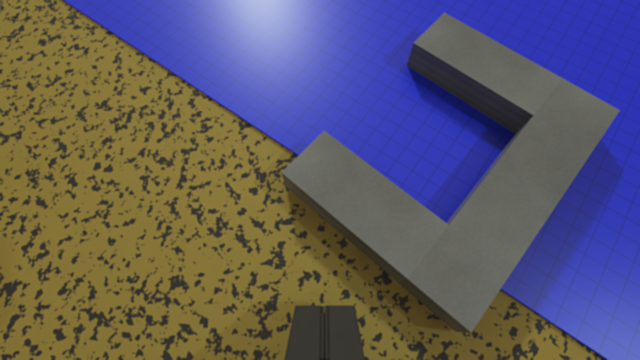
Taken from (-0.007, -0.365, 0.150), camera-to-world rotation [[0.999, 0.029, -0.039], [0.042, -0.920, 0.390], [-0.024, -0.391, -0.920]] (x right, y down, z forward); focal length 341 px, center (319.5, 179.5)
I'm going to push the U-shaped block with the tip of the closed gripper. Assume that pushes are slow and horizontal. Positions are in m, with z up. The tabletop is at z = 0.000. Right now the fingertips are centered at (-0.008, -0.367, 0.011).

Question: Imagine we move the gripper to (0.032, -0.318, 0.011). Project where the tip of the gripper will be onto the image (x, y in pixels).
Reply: (424, 208)

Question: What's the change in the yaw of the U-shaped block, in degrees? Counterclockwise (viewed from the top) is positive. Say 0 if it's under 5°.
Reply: 0
